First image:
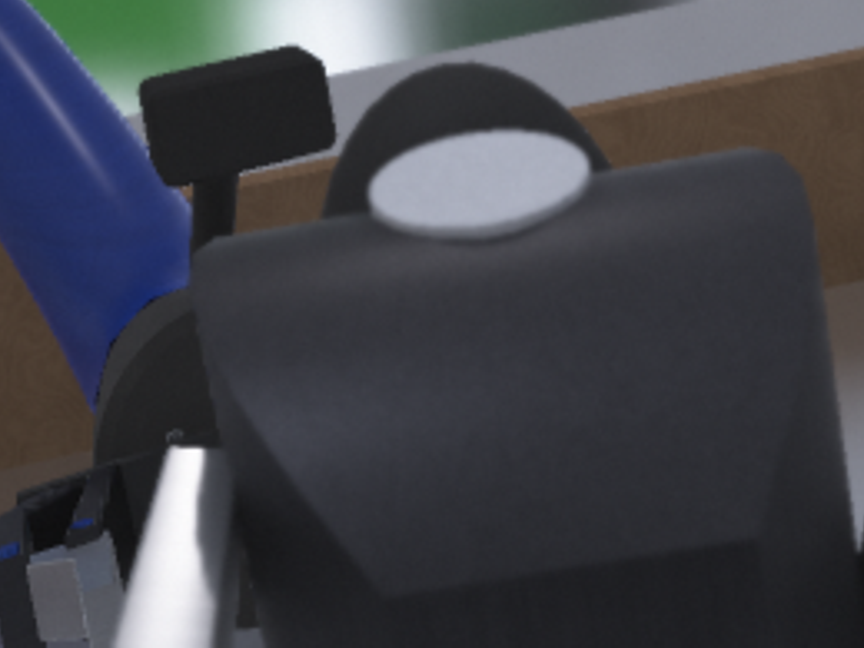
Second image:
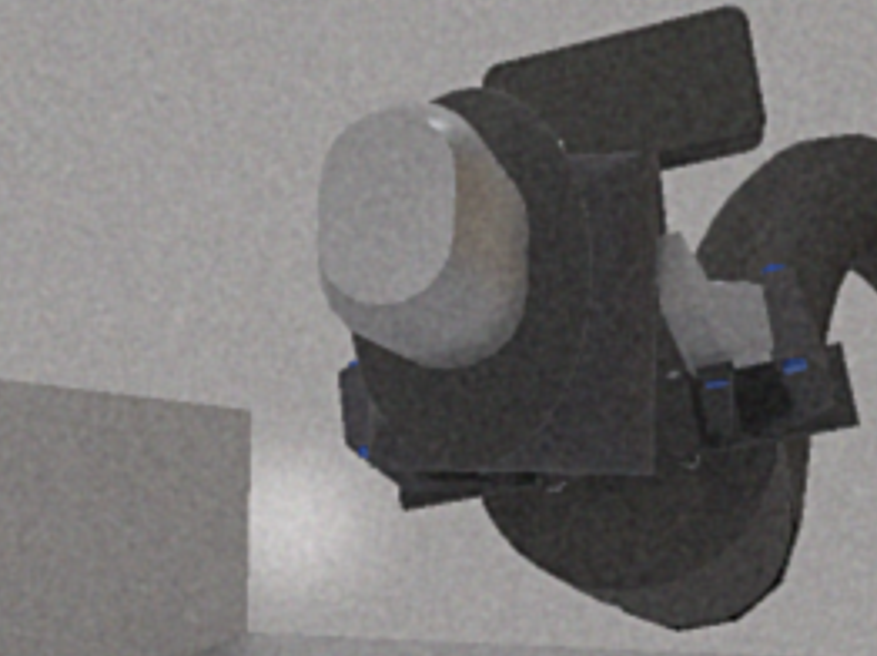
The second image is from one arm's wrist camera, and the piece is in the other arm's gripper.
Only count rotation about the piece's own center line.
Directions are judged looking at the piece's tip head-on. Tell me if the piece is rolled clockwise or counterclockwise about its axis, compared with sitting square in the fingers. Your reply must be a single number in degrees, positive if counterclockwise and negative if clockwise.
-12
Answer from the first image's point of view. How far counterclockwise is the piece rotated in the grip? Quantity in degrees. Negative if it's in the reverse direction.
12
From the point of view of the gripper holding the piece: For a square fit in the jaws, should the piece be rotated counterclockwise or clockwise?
Clockwise
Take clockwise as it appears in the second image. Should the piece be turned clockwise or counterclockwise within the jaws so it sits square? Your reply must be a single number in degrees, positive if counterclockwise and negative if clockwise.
12
